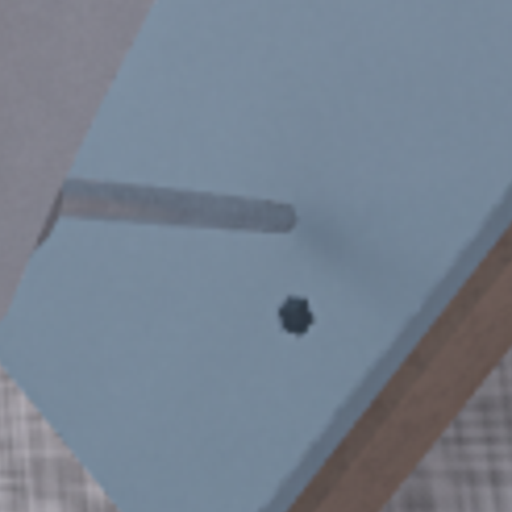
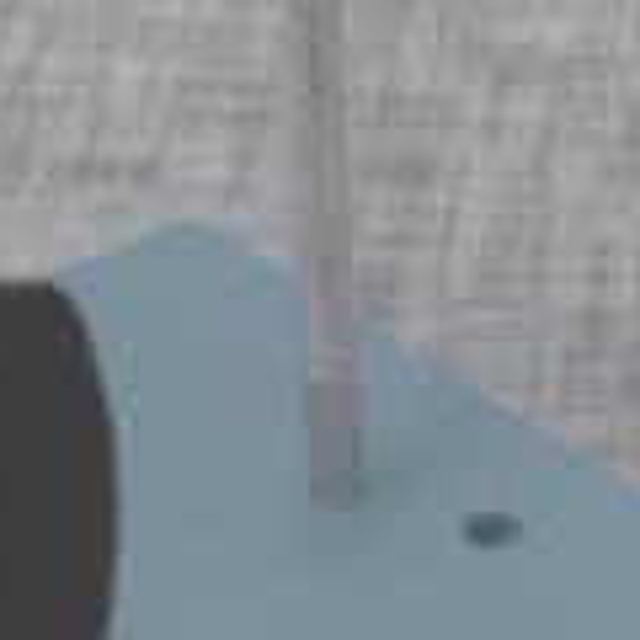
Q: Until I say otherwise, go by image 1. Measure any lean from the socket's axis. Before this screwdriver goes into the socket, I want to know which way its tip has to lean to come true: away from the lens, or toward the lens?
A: Toward the lens
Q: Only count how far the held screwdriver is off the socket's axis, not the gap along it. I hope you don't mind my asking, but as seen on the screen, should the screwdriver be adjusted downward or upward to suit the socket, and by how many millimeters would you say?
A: Downward, 11.4 mm
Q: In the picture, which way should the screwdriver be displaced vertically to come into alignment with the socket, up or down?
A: Down
